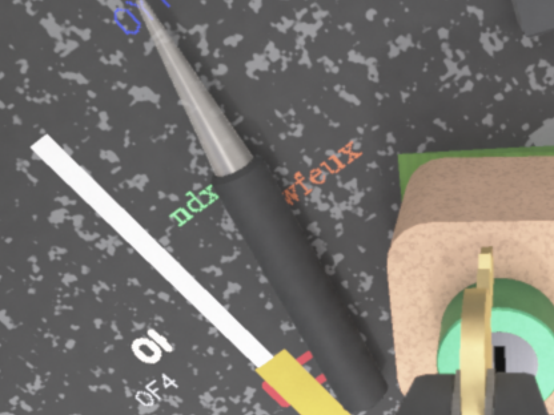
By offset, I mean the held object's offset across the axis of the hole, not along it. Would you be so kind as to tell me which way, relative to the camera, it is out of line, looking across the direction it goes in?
Toward the camera
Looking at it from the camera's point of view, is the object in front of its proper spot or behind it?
front
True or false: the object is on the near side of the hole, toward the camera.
True
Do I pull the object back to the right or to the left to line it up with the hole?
right
